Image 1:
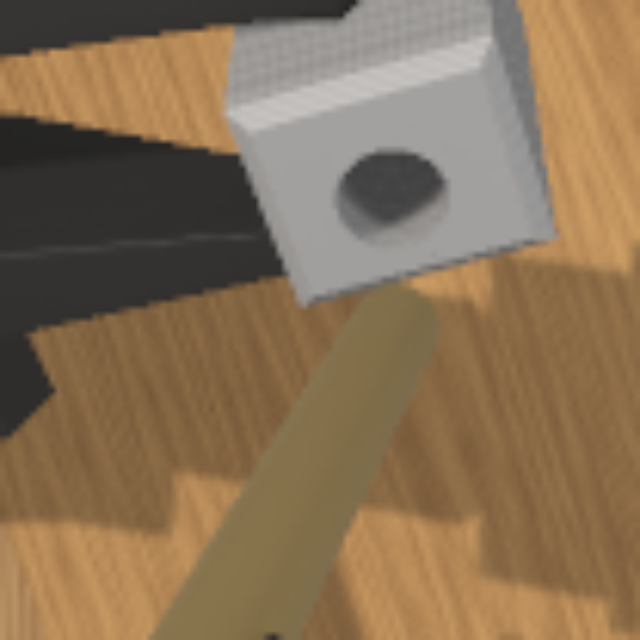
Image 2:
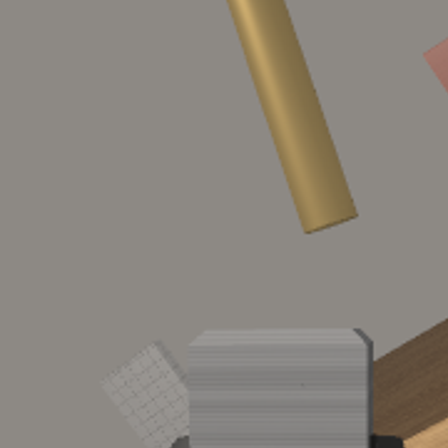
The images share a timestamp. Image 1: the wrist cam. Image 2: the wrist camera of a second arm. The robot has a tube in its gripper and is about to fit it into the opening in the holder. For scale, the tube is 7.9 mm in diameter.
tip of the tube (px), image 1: (396, 326)
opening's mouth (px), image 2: (298, 328)
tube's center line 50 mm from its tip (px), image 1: (280, 537)
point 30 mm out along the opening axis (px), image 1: (395, 379)
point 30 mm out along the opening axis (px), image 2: (299, 119)
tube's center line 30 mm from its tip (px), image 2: (265, 30)
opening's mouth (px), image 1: (392, 200)

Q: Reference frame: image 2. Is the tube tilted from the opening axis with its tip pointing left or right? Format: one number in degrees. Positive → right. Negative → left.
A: 19

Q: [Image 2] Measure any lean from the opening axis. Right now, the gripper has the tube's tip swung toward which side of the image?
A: Right

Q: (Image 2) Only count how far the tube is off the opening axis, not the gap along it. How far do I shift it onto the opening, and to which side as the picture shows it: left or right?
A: 4.6 mm to the left

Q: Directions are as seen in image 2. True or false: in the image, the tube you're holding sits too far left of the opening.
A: False
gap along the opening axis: 0.0144 m
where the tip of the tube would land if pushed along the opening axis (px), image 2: (331, 328)
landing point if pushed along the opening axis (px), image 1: (395, 244)
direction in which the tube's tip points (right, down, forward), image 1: [0.12, -0.39, 0.91]
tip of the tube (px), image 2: (331, 224)

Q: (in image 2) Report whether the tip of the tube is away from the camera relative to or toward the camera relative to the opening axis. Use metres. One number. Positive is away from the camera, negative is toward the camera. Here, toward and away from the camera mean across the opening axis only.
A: -0.0017

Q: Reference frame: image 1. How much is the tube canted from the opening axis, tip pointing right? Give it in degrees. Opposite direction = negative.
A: 9

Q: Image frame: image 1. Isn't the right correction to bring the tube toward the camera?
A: Yes

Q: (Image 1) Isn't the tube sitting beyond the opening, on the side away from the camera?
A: Yes

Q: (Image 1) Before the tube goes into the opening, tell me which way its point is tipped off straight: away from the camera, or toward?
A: Away

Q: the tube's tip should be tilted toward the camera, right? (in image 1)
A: yes
